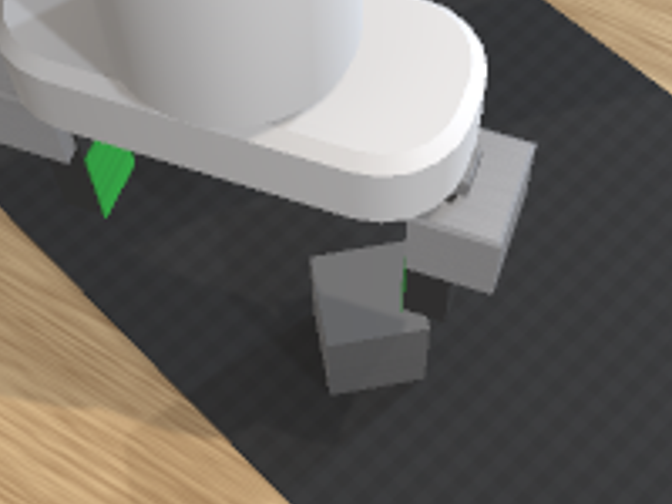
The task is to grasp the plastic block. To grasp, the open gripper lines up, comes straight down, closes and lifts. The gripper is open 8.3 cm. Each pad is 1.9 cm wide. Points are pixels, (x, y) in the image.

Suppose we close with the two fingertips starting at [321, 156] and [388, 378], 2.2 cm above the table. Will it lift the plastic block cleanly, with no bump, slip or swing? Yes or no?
Yes
